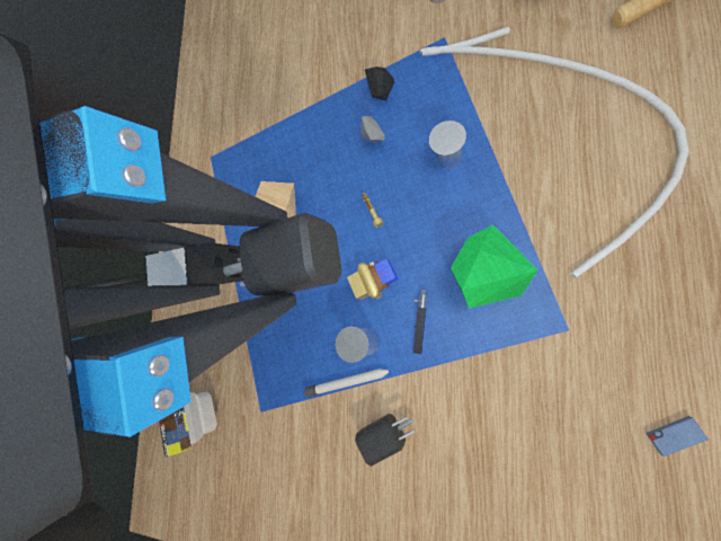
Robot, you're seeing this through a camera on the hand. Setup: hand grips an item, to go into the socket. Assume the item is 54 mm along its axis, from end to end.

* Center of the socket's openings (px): [227, 262]
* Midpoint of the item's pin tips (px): [235, 271]
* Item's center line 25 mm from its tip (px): [274, 261]
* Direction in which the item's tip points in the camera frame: [-0.90, 0.20, 0.39]
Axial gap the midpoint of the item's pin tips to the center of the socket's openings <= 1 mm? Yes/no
No
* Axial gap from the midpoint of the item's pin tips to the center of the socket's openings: 5.4 mm
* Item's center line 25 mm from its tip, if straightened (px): [275, 265]
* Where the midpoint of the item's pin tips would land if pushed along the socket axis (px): [227, 273]
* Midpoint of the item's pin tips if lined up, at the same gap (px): [235, 261]
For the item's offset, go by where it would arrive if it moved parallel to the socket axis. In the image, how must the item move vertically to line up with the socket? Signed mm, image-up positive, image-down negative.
+5.4 mm
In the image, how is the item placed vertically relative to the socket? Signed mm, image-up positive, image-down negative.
-5.4 mm
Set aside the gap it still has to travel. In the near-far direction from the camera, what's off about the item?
It's too near the camera.
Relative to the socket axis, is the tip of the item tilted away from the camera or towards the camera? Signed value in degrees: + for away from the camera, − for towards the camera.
1.3
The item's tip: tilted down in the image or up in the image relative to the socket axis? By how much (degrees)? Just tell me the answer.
Down, 4.0°
